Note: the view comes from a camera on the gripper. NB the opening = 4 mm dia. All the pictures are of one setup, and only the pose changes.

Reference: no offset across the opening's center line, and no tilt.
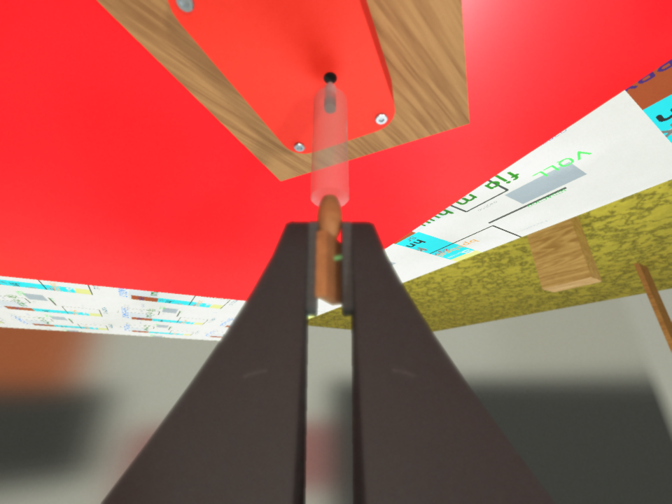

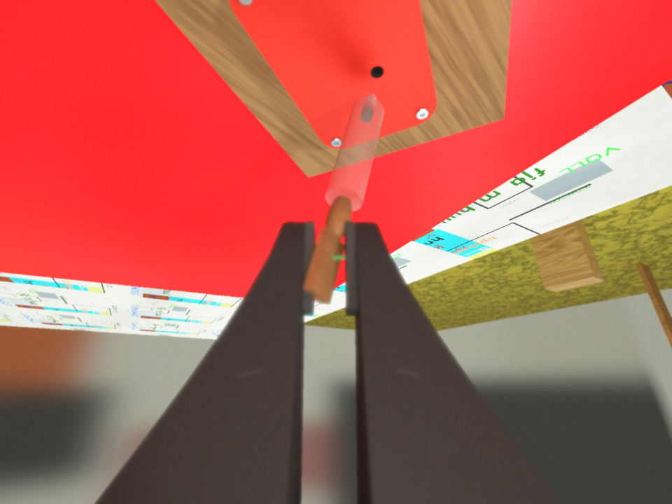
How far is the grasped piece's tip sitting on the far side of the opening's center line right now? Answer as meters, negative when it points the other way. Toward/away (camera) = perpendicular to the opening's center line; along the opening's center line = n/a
0.0031
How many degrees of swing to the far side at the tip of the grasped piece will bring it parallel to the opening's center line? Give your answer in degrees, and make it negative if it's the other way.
-6
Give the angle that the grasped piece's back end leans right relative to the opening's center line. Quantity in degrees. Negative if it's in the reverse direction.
-13
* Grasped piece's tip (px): (372, 95)
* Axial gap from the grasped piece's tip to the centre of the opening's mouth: 0.0059 m

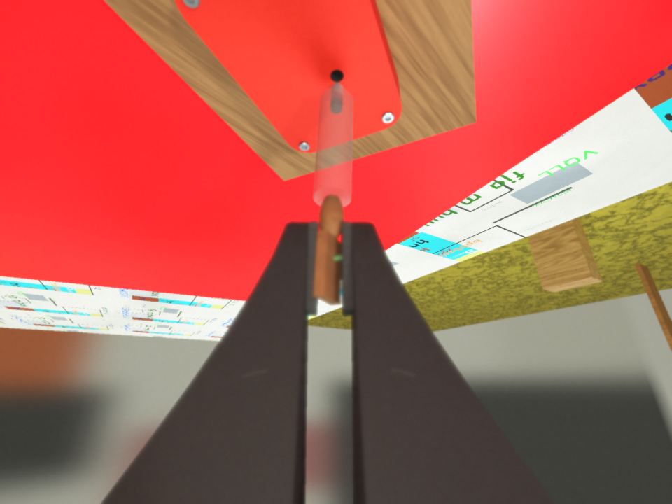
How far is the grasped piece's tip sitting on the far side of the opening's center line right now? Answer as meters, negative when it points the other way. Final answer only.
0.0014
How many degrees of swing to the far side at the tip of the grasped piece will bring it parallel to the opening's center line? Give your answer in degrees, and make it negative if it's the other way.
0
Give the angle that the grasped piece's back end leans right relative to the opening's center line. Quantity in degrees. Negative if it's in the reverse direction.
-2
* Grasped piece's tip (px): (337, 84)
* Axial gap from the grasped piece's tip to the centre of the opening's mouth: 0.0018 m

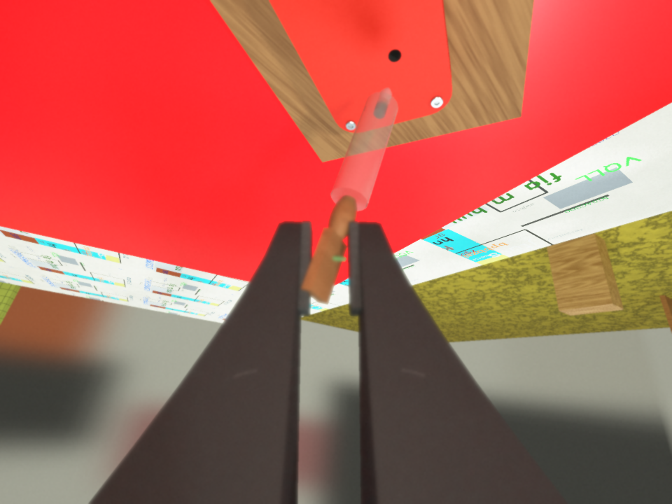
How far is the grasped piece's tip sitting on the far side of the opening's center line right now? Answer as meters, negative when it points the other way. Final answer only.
0.0011
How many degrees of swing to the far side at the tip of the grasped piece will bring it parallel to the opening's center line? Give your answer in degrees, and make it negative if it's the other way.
-2
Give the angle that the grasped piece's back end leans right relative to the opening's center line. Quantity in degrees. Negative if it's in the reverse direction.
-11
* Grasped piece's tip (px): (387, 90)
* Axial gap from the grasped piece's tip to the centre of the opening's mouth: 0.0140 m
